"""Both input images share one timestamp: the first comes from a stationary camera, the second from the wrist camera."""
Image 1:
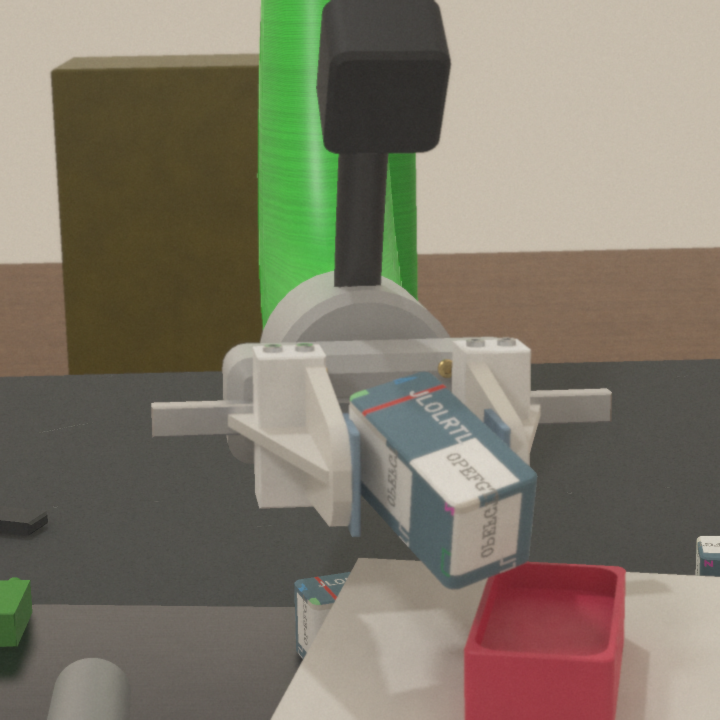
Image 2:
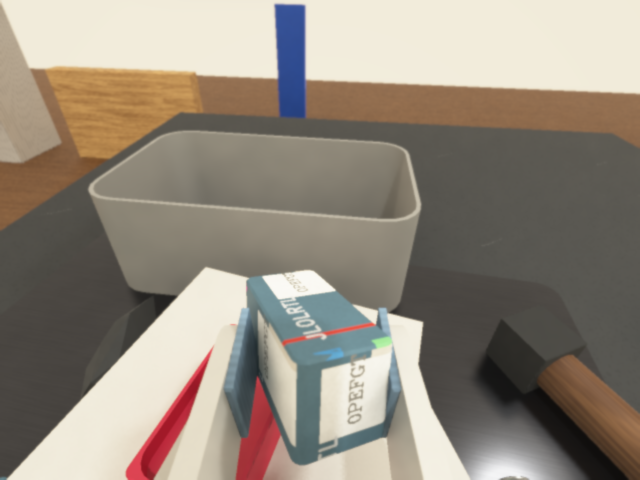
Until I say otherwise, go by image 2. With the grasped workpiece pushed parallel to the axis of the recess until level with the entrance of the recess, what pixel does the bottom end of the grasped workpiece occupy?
[305, 423]

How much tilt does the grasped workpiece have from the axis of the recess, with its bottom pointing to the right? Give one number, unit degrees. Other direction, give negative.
-5.8

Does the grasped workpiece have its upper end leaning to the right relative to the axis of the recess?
yes

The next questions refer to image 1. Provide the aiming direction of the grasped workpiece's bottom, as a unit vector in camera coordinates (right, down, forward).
[-0.02, 0.82, 0.57]

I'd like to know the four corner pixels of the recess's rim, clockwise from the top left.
[499, 562], [619, 568], [607, 657], [471, 649]

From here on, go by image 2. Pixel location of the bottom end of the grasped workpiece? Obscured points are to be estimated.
[305, 385]

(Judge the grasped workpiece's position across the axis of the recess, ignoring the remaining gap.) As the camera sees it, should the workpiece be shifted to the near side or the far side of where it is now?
the far side

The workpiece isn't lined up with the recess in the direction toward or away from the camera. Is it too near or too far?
Too near

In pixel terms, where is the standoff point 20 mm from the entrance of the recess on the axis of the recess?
[218, 361]

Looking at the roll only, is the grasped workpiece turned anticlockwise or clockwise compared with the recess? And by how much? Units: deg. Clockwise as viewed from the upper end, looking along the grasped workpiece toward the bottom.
41.4° anticlockwise

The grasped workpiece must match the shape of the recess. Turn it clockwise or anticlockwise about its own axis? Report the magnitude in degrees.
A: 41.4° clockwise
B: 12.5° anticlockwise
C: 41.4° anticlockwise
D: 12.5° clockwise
A

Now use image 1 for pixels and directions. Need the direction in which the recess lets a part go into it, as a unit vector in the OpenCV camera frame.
[0.02, 0.97, 0.25]

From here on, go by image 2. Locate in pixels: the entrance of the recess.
[228, 399]

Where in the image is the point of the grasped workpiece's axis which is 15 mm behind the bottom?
[306, 335]

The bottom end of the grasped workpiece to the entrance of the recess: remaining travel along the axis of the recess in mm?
20.0 mm

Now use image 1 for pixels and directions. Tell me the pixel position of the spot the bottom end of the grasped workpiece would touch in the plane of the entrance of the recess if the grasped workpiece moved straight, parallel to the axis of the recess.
[436, 601]

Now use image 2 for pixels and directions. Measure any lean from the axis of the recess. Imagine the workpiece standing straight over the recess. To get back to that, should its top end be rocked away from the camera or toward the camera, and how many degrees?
Toward the camera, 20.1 degrees.

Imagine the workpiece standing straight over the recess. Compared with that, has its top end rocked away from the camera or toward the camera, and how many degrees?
Away from the camera, 20.1 degrees.

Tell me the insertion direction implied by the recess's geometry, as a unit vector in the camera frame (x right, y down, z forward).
[-0.02, 0.81, 0.58]

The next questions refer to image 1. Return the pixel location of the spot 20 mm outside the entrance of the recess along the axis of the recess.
[550, 522]

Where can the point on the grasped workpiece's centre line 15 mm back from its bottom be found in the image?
[439, 466]

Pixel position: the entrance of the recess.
[549, 606]

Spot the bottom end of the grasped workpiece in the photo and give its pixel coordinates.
[436, 518]

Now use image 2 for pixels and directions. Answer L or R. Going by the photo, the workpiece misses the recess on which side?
R

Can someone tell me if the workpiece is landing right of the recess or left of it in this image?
It's landing right of it.

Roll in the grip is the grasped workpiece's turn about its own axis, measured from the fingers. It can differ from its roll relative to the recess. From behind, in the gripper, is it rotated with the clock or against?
against
